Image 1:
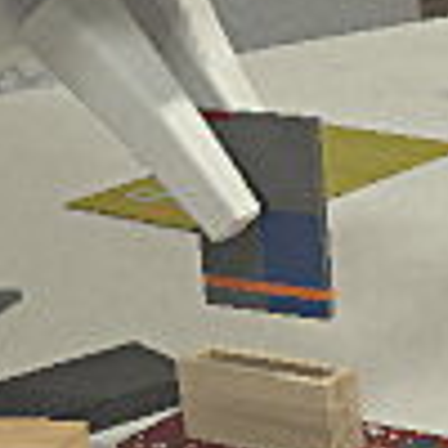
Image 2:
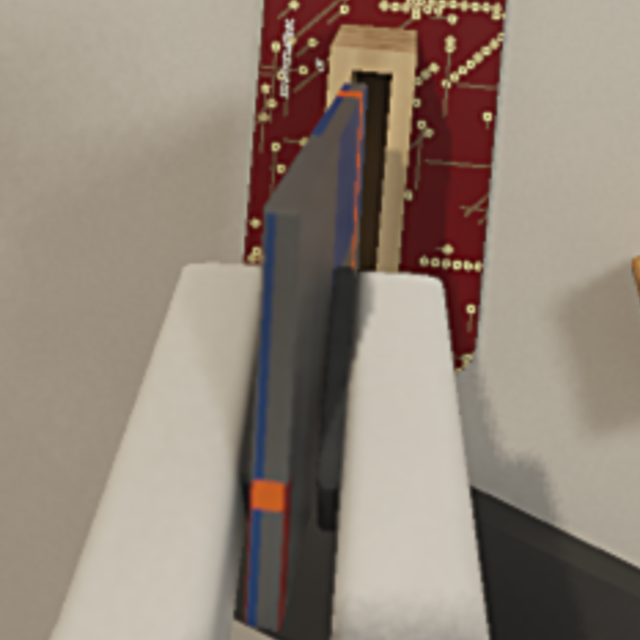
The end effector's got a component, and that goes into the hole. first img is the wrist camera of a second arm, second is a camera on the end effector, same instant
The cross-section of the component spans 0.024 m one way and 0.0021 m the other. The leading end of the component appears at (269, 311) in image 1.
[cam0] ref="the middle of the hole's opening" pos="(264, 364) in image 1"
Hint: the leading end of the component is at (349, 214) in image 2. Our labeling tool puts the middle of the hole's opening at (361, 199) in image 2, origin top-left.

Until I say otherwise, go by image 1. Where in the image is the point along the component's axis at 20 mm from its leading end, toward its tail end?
(258, 188)
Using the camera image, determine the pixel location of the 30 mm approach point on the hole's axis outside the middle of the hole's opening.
(241, 185)
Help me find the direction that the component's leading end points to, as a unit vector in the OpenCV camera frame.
[0.02, 0.92, 0.39]
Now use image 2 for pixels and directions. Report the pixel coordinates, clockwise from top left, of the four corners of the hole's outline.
(351, 69), (392, 73), (371, 328), (330, 323)
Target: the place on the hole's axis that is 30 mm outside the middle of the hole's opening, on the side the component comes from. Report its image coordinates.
(334, 353)
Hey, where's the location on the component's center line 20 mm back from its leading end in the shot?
(309, 319)
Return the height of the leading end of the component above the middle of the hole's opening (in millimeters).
9.2 mm
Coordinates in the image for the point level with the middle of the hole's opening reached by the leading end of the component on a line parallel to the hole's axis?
(356, 180)
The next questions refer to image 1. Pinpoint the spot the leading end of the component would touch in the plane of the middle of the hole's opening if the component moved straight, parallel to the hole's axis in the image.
(276, 364)
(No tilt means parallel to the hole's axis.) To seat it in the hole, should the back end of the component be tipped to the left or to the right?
left
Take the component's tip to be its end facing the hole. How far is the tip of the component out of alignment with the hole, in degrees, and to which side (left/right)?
2 degrees, left
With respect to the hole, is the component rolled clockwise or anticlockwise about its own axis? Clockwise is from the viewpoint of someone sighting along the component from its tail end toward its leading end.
anticlockwise
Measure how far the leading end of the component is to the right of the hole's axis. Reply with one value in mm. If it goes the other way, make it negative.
1.9
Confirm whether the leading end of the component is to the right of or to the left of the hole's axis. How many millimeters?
right, 1.9 mm
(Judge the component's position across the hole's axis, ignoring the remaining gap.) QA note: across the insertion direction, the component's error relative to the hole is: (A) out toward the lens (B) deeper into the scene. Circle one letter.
A
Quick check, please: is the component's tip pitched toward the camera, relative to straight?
Yes
